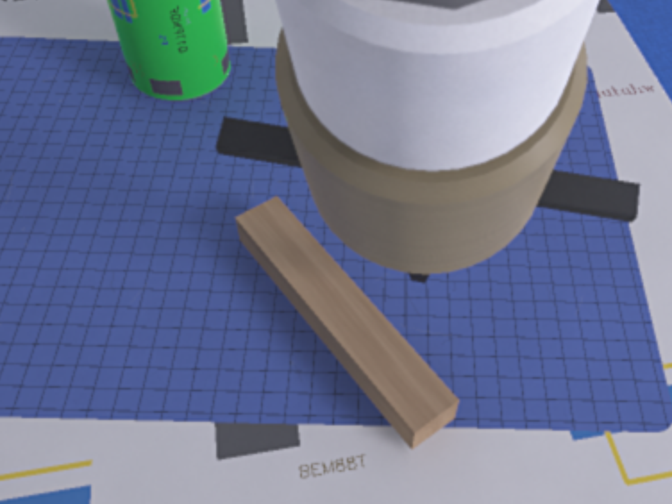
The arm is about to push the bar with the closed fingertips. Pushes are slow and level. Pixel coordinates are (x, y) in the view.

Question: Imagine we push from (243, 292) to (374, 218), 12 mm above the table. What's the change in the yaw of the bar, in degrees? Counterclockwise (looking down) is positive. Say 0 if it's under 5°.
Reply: -42
